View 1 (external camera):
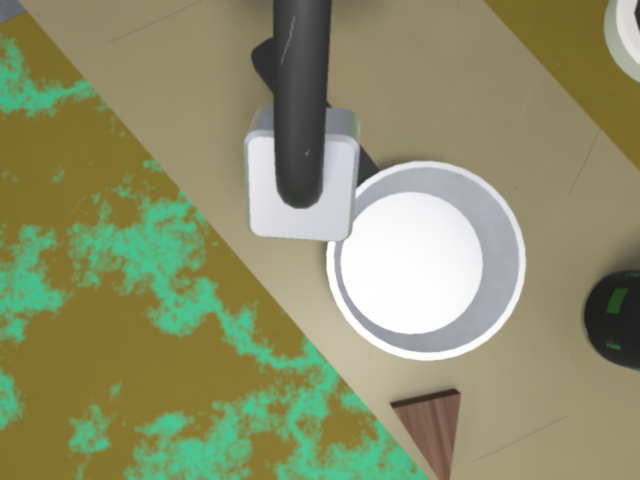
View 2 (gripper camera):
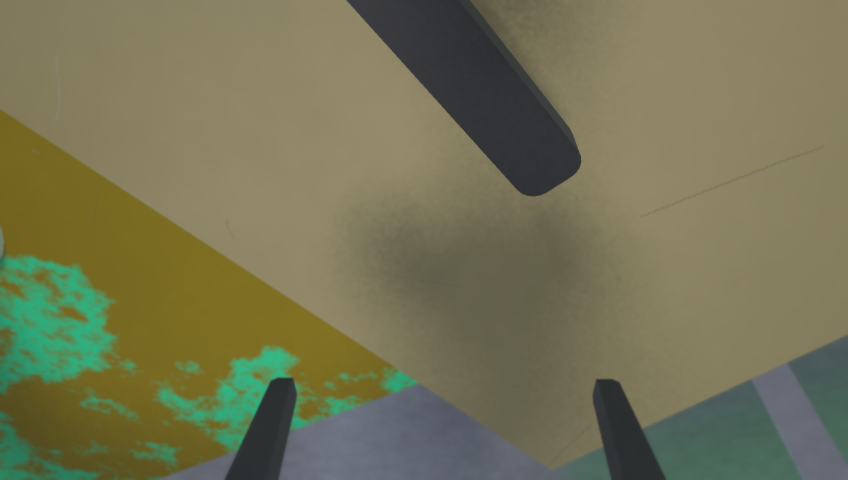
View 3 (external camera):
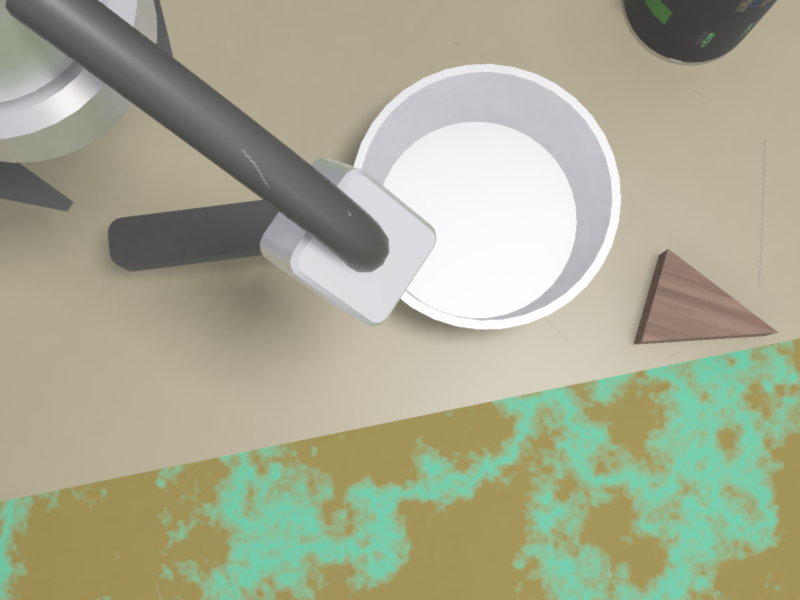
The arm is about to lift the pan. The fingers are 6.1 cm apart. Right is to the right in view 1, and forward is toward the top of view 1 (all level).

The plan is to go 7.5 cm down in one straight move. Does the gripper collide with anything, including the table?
No.
